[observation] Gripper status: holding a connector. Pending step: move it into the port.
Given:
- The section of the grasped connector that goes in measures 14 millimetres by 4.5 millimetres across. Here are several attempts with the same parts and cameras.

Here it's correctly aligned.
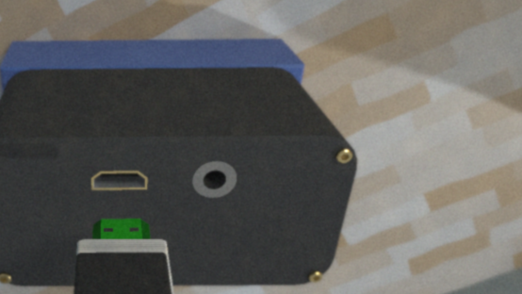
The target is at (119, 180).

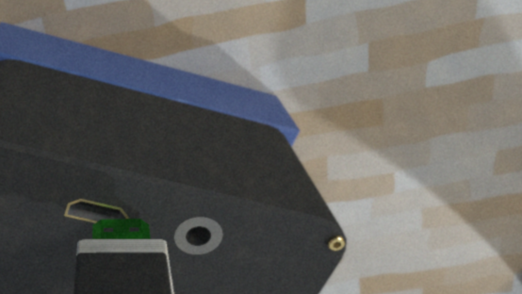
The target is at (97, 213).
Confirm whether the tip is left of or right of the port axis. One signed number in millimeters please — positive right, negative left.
6
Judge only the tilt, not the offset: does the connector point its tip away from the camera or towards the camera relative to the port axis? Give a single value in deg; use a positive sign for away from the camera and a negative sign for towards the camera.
0
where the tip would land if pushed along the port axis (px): (120, 219)

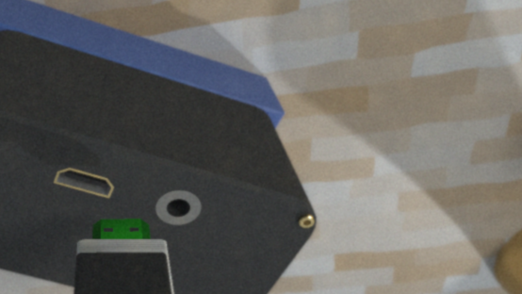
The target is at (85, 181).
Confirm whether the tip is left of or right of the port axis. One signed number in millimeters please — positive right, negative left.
10
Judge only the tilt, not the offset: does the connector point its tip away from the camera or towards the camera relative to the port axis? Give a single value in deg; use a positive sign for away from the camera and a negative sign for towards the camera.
4
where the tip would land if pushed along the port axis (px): (121, 192)

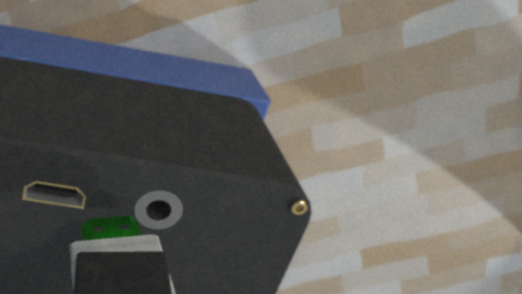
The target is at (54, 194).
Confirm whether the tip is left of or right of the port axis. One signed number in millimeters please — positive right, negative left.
14
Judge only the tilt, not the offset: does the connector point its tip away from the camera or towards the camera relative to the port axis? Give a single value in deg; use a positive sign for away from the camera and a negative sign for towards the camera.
-1
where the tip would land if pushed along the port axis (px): (109, 211)

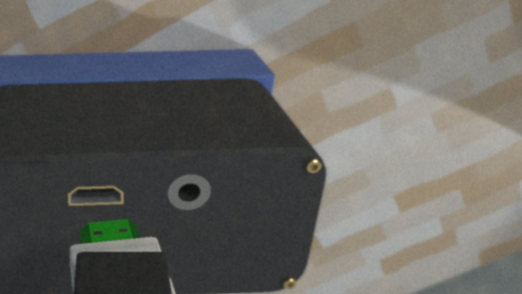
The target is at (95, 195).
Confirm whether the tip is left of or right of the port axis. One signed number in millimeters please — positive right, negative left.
3
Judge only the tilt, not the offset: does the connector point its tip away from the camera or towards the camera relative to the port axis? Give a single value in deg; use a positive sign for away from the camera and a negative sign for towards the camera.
1
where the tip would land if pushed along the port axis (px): (105, 183)

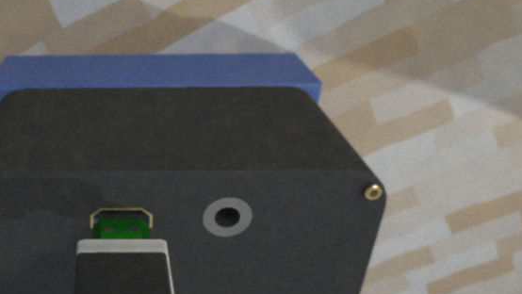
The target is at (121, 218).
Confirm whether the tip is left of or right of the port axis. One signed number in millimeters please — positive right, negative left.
0
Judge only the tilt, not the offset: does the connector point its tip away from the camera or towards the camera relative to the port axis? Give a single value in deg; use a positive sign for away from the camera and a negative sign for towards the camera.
0
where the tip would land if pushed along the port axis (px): (120, 218)

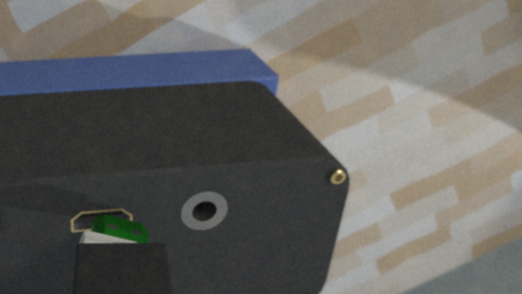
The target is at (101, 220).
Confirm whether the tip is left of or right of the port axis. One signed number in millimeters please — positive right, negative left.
4
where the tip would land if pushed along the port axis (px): (118, 216)

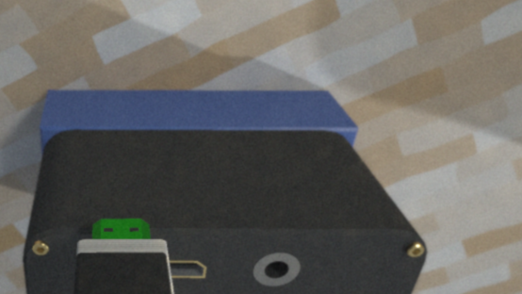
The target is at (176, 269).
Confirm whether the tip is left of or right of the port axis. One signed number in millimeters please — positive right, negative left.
-13
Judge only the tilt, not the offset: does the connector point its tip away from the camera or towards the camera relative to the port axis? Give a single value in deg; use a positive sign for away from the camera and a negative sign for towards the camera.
2
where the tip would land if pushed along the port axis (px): (120, 218)
